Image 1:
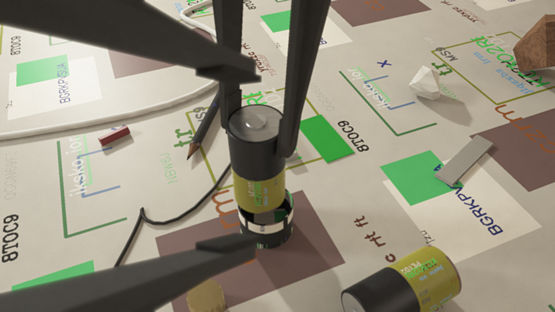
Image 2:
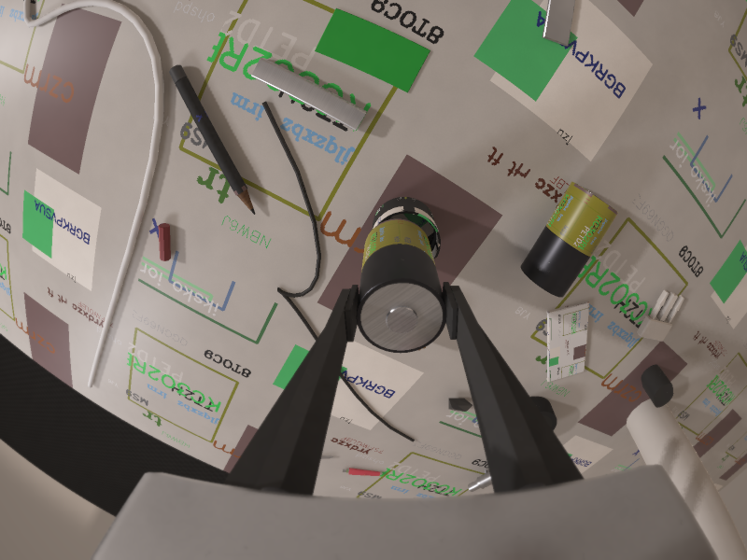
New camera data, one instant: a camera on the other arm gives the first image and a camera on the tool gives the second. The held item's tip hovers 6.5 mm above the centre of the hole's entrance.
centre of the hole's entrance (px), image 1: (265, 202)
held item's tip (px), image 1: (259, 193)
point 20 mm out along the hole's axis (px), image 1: (264, 182)
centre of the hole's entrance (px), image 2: (405, 244)
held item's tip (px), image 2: (397, 249)
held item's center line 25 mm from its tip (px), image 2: (398, 272)
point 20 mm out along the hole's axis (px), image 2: (407, 261)
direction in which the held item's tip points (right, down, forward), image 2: [0.03, -0.48, 0.87]
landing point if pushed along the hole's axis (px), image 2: (396, 244)
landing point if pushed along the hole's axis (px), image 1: (260, 199)
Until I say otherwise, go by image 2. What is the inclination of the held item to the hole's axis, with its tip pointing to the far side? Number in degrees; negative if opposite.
-0.4
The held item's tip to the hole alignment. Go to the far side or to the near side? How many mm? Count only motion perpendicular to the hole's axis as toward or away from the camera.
0.6 mm to the far side
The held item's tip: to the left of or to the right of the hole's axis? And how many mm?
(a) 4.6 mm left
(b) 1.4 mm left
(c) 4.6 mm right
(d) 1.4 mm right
a
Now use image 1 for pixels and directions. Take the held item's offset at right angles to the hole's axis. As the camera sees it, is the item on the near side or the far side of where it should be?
the far side
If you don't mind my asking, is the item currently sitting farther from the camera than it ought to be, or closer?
farther
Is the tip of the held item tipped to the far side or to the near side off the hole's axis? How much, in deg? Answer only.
0.4 deg to the far side
